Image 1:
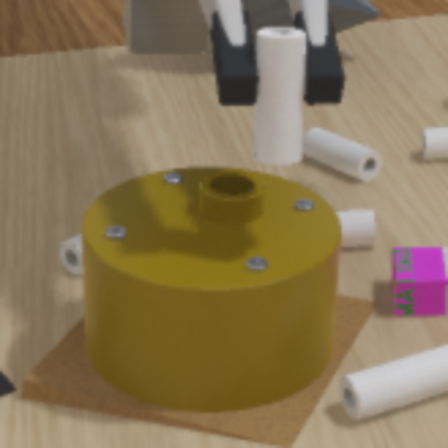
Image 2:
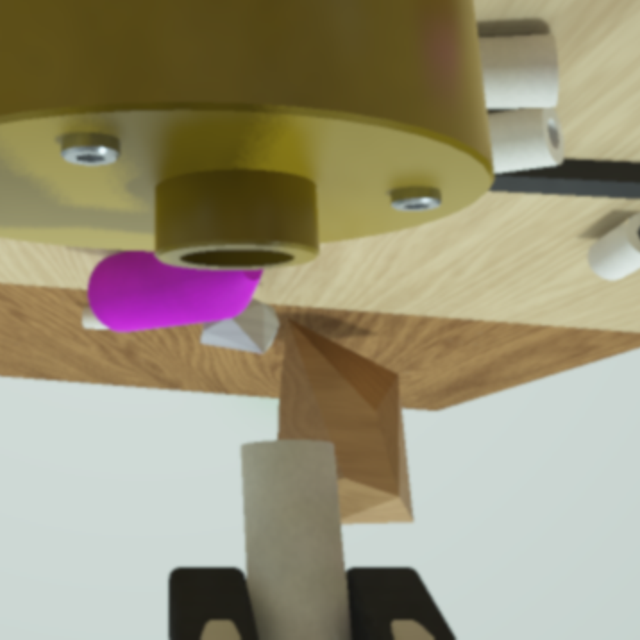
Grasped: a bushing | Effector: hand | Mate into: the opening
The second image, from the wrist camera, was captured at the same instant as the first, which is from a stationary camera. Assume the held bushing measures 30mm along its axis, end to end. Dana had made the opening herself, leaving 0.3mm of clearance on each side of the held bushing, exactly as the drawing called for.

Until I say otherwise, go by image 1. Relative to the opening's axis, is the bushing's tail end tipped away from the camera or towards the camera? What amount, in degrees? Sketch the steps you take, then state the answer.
If it were straight, the bushing would be seen about 65° from end-on
It's seen about 73° from end-on
Its tail end leans 73 - 65 = 8° away from the camera, so its tip points towards the camera
Answer: Away, 8°
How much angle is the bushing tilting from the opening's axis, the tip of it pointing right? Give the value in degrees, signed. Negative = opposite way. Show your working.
Tip at (278, 157)
30 mm back along its center line: (281, 32)
If it were straight, that would be at (283, 37)
The difference has a component of 1.5 px left
At about 4.41 px/mm, that's 1.5 / 4.41 = 0.3 mm
Its tail end leans asin(0.3 / 30) = 1° that way, so its tip points right
Answer: 1
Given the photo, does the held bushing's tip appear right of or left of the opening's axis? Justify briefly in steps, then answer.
Tip at (278, 157), opening at (232, 184)
Gap along the axis ≈ 18.7 mm
Pushed straight in, it lands at (275, 226)
Its miss has a component of 44.1 px right
Scale that way ≈ 3.98 px/mm
Offset = 44.1 / 3.98 = 11.1 mm
Answer: Right
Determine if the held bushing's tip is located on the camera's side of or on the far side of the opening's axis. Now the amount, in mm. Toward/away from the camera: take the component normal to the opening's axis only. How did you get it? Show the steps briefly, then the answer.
Image 1: tip at (278, 157), opening at (232, 184)
Image 2: tip at (286, 445), opening at (236, 258)
Let g be the gap along the axis, d the offset away from image 1's camera, and s the offset to the right in image 1
s ≈ 11.1 mm
In image 1 it looks 6.7 mm out along the axis: 0.9 g + 0.44 d - 0.01 s = 6.7
In image 2 it looks 22.2 mm out along the axis: 0.99 g - 0.15 d + 0.04 s = 22.2
Solving: g = 18.6 mm, d = -22.5 mm
Answer: Camera's side, 22.5 mm
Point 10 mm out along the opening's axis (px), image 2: (239, 360)
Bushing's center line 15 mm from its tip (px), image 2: (296, 587)
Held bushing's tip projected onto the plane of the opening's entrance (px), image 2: (280, 288)
